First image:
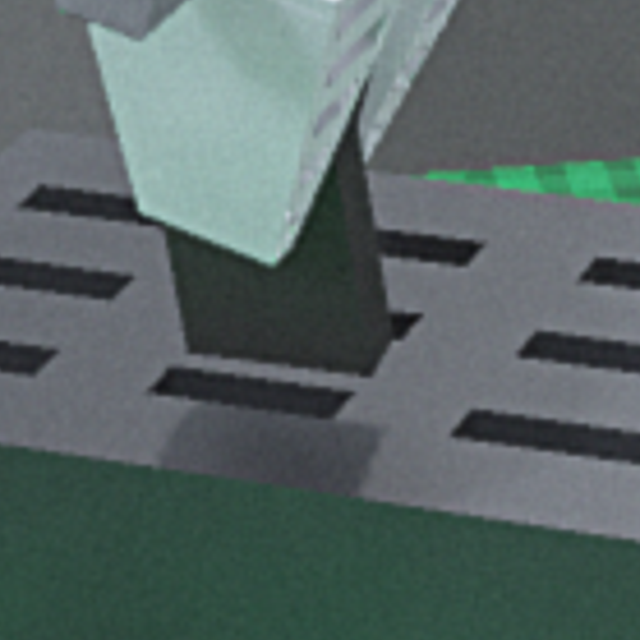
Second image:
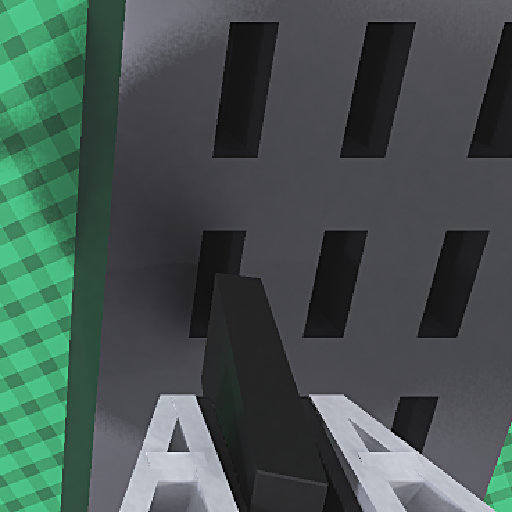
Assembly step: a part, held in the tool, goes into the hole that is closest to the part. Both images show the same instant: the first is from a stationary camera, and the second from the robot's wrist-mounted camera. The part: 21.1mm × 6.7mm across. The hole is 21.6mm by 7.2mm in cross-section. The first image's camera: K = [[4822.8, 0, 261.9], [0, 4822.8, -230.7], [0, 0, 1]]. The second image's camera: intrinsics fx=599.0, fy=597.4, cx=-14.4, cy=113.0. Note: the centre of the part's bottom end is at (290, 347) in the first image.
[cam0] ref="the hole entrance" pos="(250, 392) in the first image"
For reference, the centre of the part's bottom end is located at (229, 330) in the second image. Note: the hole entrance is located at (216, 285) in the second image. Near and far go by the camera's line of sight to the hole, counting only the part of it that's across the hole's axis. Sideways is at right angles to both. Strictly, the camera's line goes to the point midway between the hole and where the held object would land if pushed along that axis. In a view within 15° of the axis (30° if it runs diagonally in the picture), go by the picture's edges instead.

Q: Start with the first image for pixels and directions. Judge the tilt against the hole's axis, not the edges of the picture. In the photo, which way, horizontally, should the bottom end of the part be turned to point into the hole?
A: Left

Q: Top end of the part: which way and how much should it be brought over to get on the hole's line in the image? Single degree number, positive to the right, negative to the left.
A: 6.1°

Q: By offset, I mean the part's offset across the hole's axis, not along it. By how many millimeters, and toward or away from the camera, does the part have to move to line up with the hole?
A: 1.3 mm away from the camera.

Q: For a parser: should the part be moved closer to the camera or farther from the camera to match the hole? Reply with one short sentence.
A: It should be moved farther from the camera.

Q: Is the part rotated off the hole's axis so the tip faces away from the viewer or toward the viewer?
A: Away

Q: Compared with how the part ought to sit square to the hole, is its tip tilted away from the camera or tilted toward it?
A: Away from the camera

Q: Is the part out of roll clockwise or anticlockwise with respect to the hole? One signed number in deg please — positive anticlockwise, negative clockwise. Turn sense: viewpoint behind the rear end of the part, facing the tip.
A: 0.0
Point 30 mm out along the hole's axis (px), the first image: (237, 131)
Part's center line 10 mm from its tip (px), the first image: (277, 272)
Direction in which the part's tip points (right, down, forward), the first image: [0.15, 0.85, 0.51]
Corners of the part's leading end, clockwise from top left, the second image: (215, 271), (260, 277), (242, 385), (200, 378)
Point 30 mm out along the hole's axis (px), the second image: (305, 429)
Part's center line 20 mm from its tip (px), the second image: (249, 425)
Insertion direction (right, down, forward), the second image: [0.00, -0.32, 0.95]
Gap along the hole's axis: 5.6 mm
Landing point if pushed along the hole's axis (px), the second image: (217, 308)
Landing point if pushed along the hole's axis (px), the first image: (292, 395)

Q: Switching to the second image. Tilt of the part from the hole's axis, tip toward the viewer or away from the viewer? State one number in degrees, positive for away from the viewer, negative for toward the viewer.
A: +8.0

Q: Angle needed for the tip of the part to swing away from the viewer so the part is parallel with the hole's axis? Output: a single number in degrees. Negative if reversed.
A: -8.0
